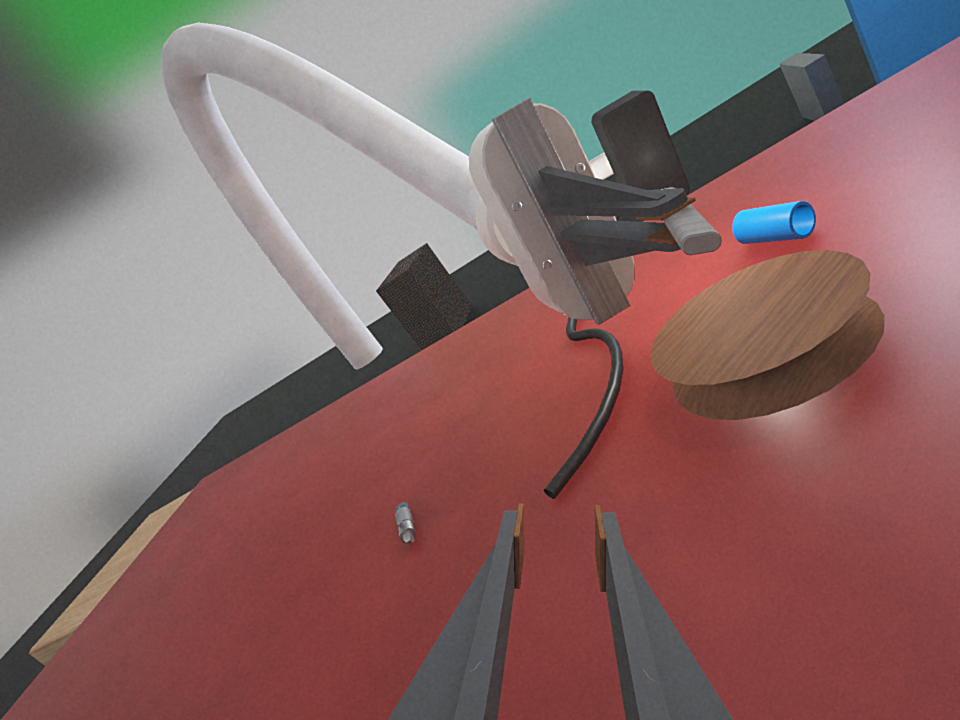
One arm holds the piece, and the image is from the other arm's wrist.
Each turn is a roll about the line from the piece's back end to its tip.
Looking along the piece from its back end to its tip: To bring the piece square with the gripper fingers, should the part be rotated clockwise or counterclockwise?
Clockwise
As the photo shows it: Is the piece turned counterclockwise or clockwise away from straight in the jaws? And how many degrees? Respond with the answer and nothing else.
Clockwise, 17°
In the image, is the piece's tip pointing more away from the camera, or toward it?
Toward
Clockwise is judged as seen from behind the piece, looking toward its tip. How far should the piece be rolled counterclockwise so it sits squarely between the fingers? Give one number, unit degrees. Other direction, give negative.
-17
